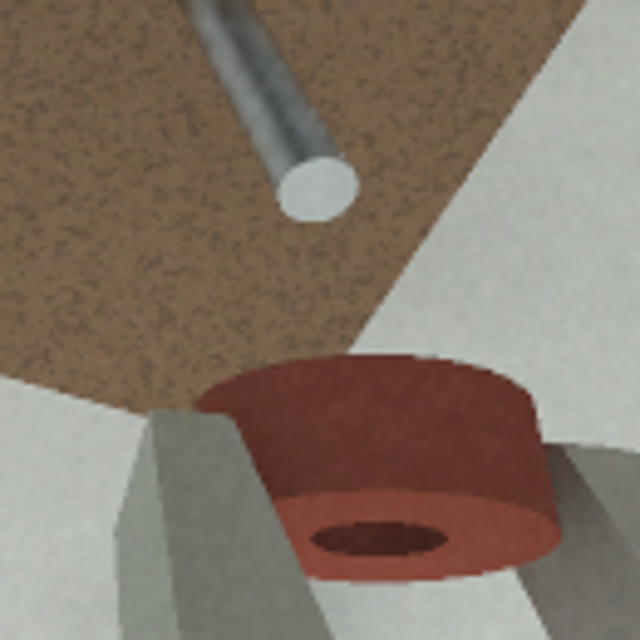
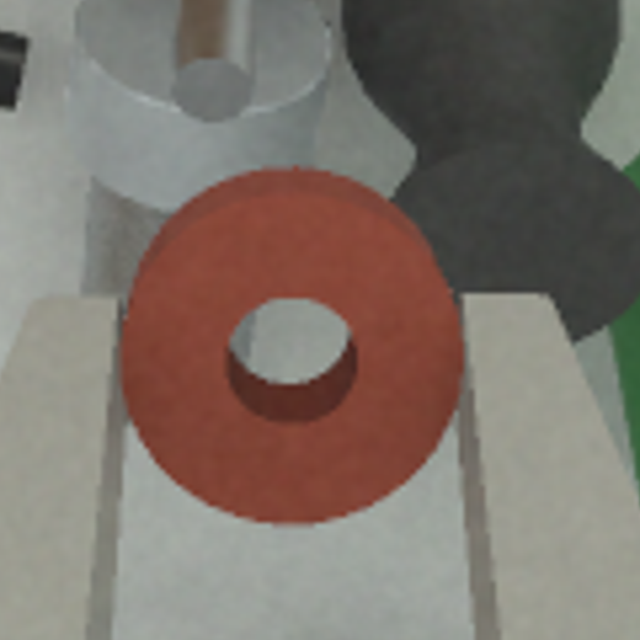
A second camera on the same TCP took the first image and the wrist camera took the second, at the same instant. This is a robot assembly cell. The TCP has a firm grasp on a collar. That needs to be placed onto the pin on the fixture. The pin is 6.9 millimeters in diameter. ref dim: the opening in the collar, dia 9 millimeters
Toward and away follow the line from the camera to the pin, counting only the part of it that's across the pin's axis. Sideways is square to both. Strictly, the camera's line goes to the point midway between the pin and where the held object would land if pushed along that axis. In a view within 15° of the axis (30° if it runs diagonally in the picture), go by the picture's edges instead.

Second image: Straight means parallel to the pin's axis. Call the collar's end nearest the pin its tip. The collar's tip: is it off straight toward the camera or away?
Away, by 29°.

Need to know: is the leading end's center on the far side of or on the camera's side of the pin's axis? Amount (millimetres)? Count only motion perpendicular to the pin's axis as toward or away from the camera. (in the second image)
0.3 mm to the camera's side
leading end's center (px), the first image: (358, 409)
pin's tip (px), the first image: (318, 190)
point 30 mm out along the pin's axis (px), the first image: (456, 441)
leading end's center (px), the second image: (288, 323)
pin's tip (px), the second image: (211, 90)
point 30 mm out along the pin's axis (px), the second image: (201, 351)
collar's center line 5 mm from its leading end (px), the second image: (290, 343)
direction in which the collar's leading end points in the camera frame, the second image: [-0.01, -0.17, 0.99]
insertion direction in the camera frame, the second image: [0.00, -0.63, 0.78]
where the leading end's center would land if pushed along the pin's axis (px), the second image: (287, 89)
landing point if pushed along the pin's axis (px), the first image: (246, 185)

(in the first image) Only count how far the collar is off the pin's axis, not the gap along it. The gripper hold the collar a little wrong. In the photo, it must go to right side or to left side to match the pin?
Right side
